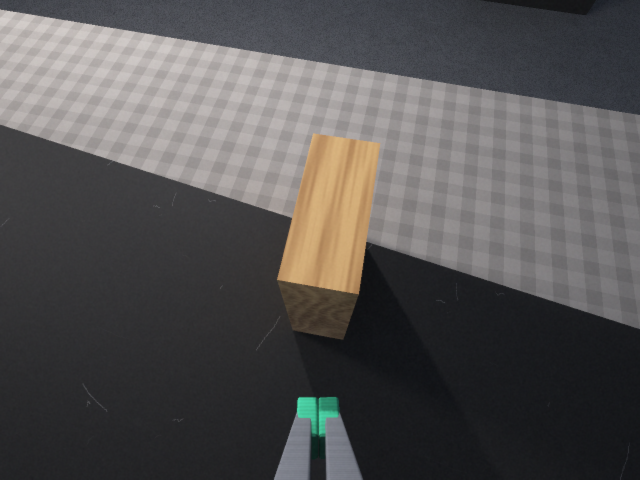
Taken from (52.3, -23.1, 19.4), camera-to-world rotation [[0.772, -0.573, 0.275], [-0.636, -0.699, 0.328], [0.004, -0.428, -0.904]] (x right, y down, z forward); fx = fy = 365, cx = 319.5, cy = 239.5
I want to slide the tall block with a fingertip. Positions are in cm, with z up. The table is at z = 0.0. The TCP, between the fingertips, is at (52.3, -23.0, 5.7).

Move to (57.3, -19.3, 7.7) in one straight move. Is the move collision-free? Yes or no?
No
